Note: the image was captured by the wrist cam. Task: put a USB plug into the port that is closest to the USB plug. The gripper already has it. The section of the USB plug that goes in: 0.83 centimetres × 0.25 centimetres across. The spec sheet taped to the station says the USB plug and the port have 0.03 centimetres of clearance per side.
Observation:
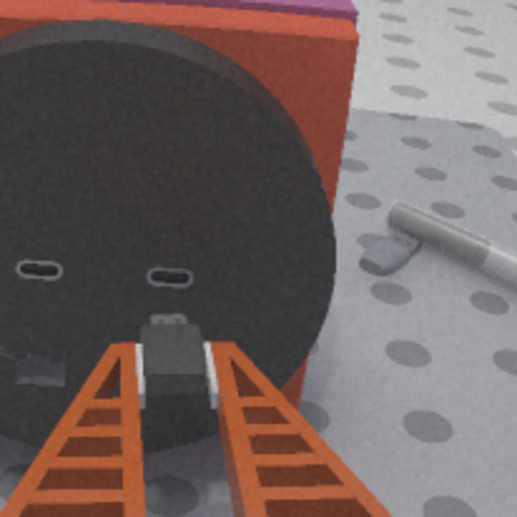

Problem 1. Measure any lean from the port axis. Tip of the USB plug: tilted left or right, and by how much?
Left by 4°
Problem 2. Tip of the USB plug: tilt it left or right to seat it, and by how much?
Right by 4°
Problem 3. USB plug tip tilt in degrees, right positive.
-4
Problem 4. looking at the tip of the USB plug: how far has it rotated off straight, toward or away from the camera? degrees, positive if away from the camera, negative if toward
+5°
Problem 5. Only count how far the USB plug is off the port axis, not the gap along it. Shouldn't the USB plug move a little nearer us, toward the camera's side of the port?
Yes
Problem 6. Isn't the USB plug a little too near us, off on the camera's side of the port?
No
